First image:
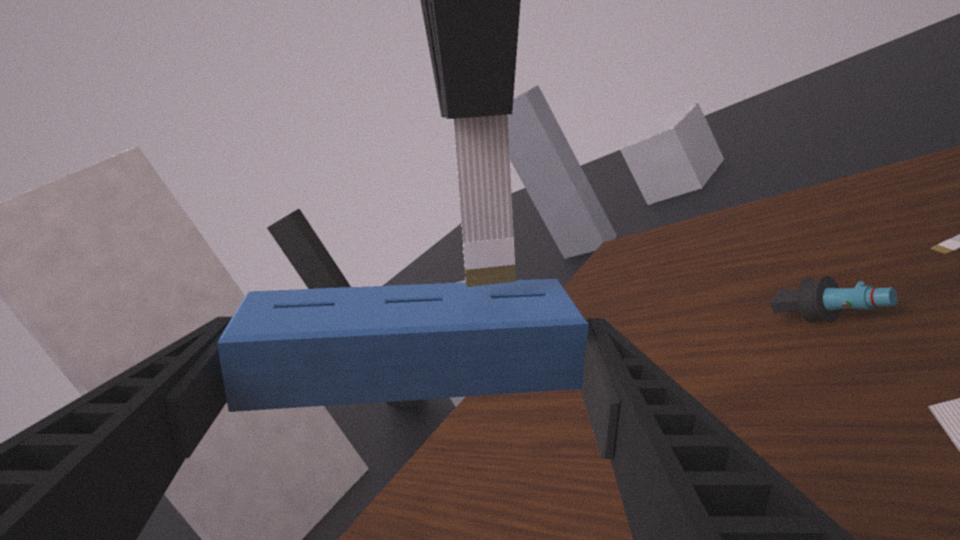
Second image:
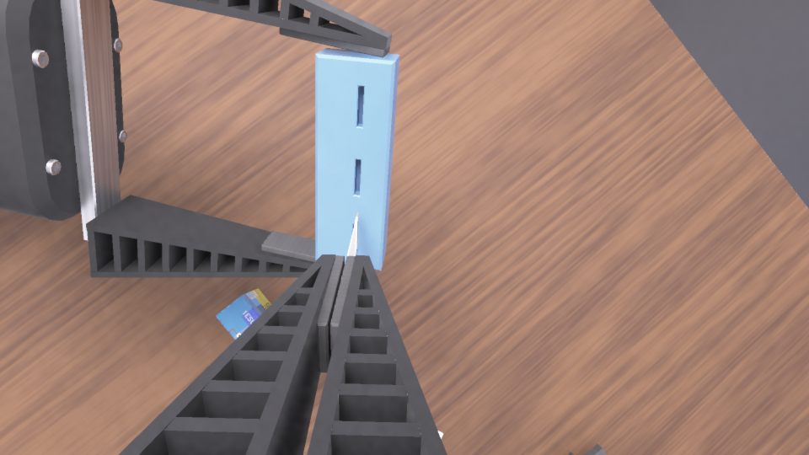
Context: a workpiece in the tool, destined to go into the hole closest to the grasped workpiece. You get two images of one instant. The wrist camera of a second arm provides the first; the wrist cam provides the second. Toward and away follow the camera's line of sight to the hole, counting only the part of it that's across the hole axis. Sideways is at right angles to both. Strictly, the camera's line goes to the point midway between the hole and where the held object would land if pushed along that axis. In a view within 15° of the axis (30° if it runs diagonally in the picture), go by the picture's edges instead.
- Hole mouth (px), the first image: (519, 295)
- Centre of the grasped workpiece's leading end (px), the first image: (491, 284)
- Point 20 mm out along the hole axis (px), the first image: (522, 206)
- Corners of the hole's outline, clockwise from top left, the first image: (491, 294), (545, 292), (547, 295), (492, 297)
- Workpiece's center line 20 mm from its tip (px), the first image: (485, 193)
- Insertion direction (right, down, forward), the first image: [-0.01, 0.94, 0.35]
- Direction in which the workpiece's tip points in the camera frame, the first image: [0.06, 0.95, 0.29]
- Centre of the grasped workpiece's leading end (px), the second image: (357, 228)
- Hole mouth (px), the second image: (355, 240)
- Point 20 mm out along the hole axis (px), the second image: (344, 270)
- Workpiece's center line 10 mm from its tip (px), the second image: (354, 240)
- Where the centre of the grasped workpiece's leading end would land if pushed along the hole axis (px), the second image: (358, 224)
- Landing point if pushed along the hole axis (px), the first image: (491, 294)
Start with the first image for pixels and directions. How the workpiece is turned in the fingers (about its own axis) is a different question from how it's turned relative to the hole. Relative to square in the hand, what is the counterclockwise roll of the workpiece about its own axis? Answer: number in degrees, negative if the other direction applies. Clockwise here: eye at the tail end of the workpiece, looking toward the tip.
-1.3
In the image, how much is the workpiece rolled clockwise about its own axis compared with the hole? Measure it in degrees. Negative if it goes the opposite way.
-1.4
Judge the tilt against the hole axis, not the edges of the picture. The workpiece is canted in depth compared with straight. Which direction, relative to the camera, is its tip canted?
Toward the camera
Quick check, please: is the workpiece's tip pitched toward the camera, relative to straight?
Yes
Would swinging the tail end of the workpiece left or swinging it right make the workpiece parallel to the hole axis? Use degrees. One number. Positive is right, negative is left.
4.4
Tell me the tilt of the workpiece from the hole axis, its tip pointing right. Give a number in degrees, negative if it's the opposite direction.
4.4
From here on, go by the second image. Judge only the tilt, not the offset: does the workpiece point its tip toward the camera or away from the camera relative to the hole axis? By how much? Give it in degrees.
Away, 4.7°
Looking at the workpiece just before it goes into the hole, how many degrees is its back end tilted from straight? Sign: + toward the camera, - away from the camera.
+4.7°
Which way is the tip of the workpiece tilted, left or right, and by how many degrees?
Left, 3.0 degrees
